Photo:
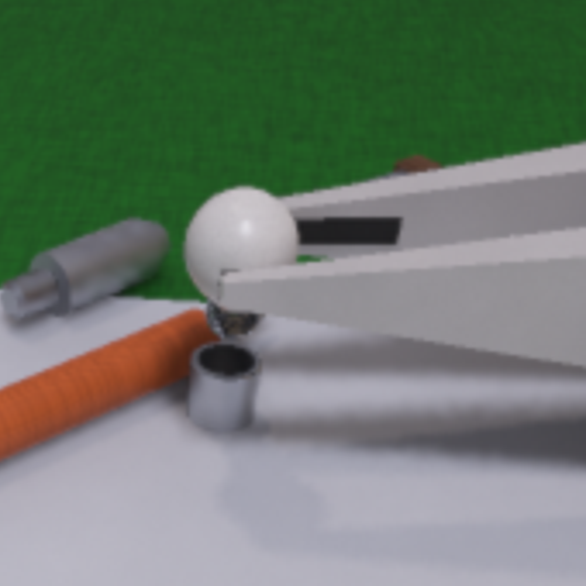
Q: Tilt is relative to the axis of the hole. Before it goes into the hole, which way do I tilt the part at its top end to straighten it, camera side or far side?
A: Far side
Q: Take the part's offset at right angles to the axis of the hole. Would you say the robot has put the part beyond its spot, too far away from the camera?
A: No
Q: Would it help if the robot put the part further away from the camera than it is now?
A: Yes
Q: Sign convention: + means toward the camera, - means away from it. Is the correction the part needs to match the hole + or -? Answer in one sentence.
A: The correction is -.
